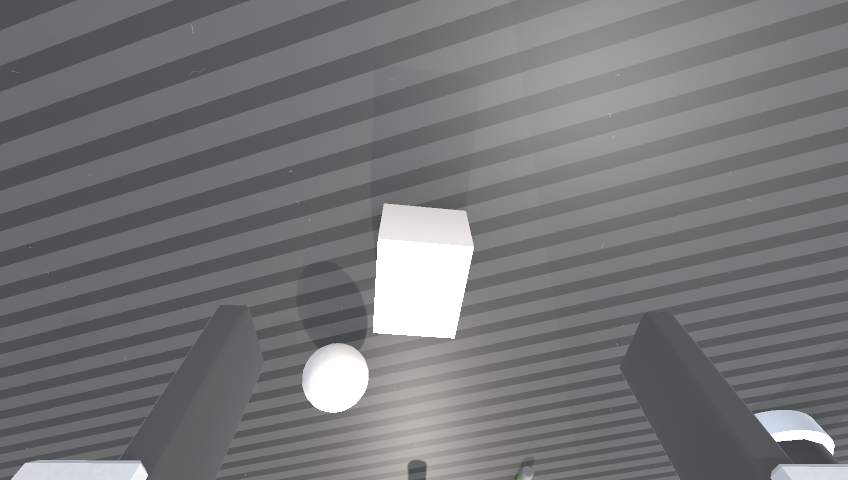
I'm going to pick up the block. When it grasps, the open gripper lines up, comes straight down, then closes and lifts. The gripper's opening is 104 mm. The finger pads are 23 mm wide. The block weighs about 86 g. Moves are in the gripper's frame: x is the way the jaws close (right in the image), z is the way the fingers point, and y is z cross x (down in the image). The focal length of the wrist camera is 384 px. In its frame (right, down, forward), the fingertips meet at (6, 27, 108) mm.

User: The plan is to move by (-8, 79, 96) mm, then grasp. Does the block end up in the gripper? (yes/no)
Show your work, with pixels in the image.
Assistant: Open fingertips: (327, 309) and (499, 312)
Their height above the table: 11 mm
Way in: clear.
The fingers overlap it by 25 mm from their tips.
Width at the pads: 44 mm
Once gripped, the pads press on it head-on.
Weight: about 86 g
Center of mass: (419, 271), 29 mm horizontally from the middle of where it's gripped
The pads can hold that.
Answer: yes

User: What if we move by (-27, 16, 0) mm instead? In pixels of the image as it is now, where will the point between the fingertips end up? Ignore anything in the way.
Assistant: (355, 372)

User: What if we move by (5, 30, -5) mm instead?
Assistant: (456, 415)

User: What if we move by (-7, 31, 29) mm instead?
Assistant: (418, 337)

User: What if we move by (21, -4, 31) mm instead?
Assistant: (502, 263)
